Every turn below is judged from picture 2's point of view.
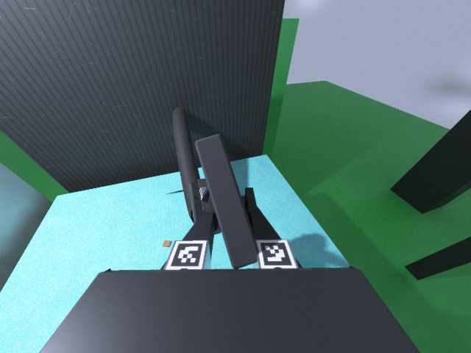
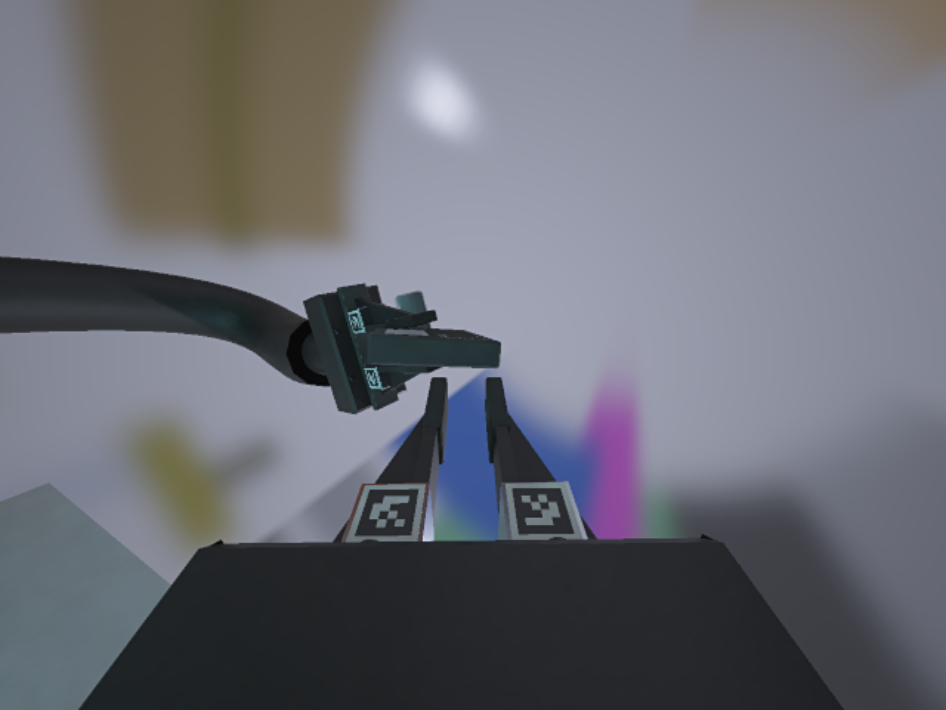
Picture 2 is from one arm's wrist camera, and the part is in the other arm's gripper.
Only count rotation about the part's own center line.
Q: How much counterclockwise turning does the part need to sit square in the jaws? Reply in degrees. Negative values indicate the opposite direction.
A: 17.5
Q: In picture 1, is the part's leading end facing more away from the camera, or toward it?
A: Away
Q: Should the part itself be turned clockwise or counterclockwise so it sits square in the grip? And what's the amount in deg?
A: 17.5° counterclockwise
